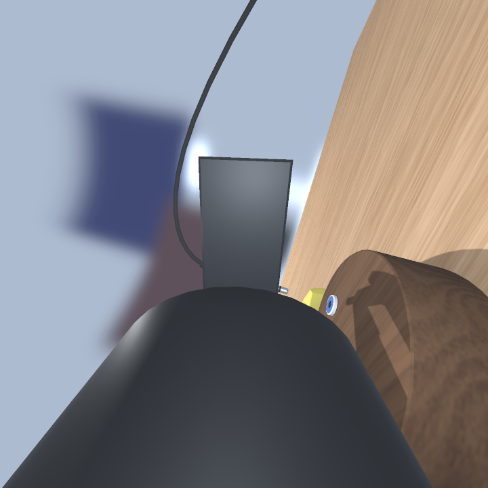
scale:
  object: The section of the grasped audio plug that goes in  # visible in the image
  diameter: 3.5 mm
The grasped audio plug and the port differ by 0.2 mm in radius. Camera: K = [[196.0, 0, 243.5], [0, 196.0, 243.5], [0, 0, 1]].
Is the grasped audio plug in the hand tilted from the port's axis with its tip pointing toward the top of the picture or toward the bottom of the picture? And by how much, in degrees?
Unclear from this view: probably between 17.0° up and 15.0° down. A closer look or another angle would help.
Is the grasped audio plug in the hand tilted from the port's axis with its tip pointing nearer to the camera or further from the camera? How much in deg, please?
Hard to tell from this view: somewhere between 31.0° nearer and 4.0° further. I'd look again from closer, or from another side.
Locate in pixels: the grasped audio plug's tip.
(287, 291)
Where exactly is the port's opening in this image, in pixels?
(329, 304)
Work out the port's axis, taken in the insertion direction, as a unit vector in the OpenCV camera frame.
[0.95, 0.27, -0.15]
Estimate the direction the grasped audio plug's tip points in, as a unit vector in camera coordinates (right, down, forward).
[0.95, 0.27, -0.16]
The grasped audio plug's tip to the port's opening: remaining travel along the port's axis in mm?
23.3 mm
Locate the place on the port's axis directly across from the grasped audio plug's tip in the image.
(287, 291)
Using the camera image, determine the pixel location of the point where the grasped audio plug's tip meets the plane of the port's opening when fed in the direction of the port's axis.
(329, 304)
